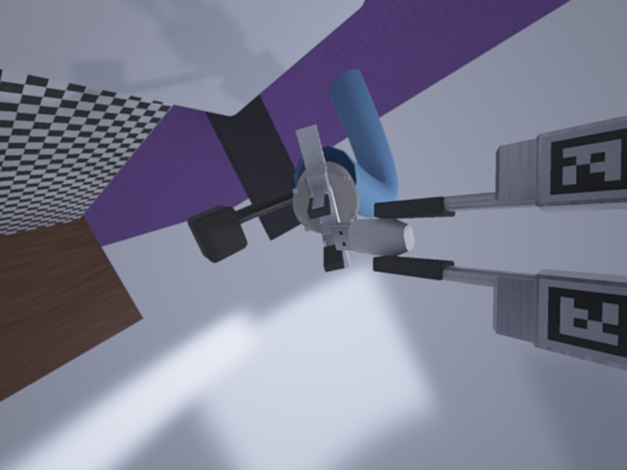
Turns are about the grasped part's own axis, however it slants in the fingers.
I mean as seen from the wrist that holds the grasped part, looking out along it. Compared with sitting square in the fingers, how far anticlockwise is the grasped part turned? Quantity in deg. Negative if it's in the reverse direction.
25
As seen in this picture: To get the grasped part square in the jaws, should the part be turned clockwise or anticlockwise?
clockwise
